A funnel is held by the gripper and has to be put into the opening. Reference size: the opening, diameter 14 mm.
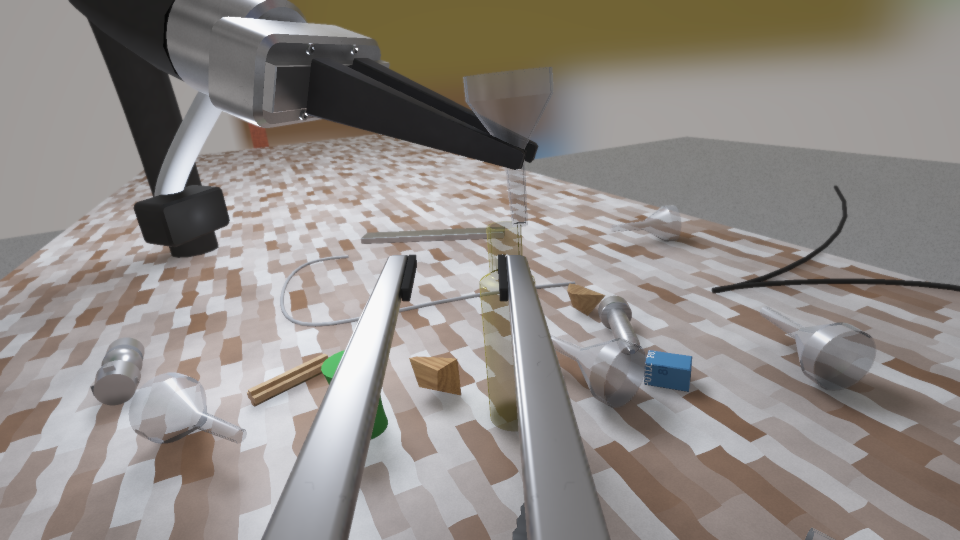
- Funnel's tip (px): [519, 225]
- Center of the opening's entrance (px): [503, 225]
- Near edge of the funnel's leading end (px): [520, 227]
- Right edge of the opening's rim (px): [517, 224]
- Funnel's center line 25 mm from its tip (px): [515, 171]
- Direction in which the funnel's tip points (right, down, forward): [0.10, 0.94, 0.33]
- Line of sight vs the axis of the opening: 74°
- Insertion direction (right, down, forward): [0.08, 0.93, 0.35]
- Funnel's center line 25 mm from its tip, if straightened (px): [517, 171]
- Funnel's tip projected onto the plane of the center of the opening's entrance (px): [520, 231]
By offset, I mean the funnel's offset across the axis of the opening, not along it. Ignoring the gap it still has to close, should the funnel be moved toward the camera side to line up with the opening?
No
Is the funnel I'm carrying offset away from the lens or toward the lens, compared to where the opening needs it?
It's offset toward the lens.
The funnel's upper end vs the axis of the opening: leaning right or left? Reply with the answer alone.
Left
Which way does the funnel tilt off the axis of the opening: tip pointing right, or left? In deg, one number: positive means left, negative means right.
-2
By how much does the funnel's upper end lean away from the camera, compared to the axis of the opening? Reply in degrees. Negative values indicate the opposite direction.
1
